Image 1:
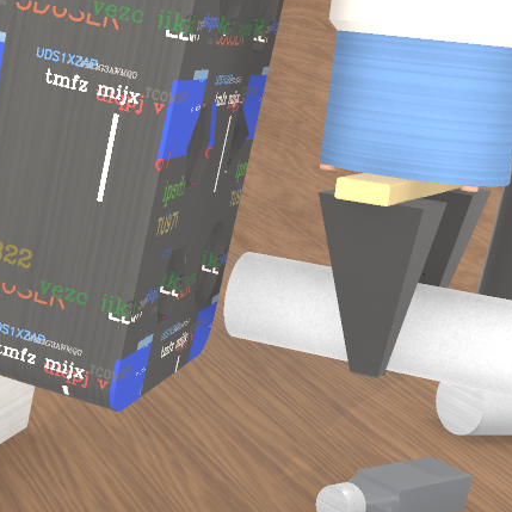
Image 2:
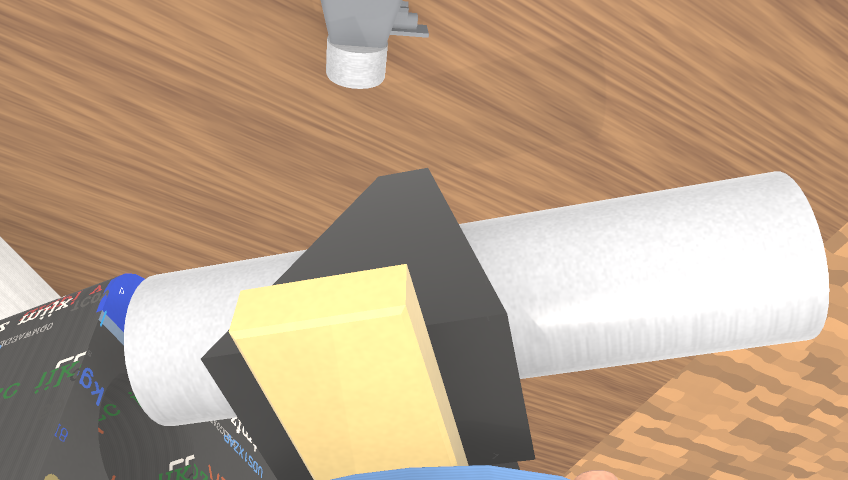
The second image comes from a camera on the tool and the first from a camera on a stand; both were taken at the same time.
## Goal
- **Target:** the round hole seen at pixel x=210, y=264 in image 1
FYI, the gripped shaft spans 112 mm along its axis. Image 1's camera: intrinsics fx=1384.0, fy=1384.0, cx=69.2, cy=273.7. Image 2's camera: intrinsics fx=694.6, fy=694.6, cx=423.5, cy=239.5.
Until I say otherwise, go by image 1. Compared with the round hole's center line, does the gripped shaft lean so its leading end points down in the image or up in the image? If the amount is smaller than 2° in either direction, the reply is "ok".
Down
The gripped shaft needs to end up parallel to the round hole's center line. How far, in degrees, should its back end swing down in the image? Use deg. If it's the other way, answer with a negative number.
4
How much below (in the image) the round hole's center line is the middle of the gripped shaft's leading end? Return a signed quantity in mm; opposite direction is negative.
6.8
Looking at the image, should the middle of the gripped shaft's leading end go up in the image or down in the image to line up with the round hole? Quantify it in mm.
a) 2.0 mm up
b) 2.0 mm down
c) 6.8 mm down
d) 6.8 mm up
d
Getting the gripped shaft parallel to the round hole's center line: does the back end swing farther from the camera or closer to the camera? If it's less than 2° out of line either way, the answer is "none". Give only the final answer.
Farther
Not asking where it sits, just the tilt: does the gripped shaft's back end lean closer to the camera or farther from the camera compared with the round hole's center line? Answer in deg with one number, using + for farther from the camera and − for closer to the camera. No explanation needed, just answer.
-9
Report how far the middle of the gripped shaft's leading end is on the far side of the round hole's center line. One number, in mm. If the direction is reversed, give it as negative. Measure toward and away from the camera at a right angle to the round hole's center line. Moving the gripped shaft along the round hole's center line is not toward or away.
14.1
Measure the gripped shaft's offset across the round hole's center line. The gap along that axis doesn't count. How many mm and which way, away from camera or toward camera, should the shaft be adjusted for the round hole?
14.1 mm toward the camera.
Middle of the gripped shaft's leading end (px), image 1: (241, 294)
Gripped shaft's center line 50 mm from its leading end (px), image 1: (389, 324)
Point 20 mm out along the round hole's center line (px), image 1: (270, 279)
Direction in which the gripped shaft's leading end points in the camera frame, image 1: [-0.86, -0.18, 0.47]
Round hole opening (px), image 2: (150, 442)
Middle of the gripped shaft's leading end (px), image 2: (167, 349)
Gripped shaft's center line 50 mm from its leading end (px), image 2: (426, 309)
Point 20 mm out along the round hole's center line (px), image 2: (244, 411)
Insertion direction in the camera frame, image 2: [-0.93, 0.33, 0.15]
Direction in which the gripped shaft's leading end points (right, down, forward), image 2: [-0.98, 0.16, 0.13]
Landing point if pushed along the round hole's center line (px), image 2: (123, 364)
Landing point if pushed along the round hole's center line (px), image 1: (214, 286)
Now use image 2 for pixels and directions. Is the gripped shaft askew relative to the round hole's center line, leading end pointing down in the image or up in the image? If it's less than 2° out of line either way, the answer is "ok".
Up
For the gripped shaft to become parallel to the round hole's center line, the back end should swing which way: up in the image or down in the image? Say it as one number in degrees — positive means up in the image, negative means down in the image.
10
